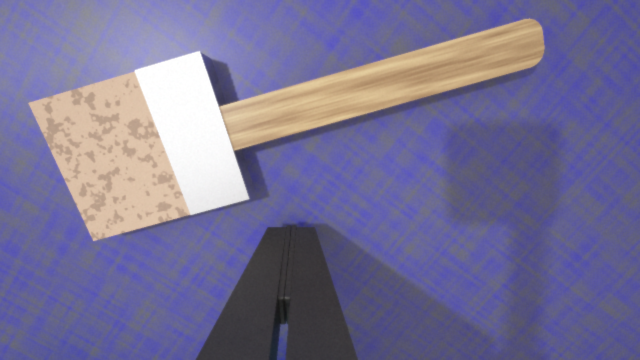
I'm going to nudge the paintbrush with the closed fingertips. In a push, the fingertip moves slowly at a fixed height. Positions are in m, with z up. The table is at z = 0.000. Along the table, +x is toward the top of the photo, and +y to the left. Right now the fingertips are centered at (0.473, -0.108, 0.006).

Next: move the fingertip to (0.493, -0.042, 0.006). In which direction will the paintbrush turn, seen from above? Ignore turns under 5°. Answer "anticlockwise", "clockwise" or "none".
clockwise

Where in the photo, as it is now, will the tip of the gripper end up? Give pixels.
(141, 196)

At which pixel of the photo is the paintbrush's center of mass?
(235, 127)

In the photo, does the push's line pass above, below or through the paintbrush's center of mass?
Below it

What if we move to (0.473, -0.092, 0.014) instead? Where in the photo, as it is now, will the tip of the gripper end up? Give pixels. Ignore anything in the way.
(253, 244)
